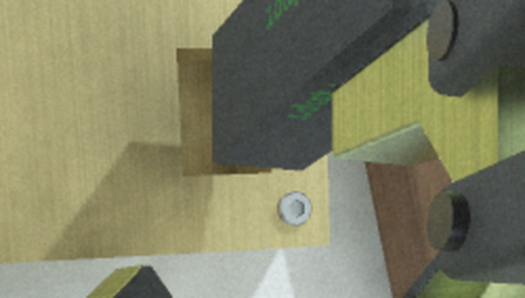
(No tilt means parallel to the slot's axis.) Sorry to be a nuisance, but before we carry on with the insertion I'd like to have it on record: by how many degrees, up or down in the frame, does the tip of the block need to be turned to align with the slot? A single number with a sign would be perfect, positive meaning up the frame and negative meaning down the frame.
+11.8°

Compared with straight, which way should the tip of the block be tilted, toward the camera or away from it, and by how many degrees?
Away from the camera, 4.4°

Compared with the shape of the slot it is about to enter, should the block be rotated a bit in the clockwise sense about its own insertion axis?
No
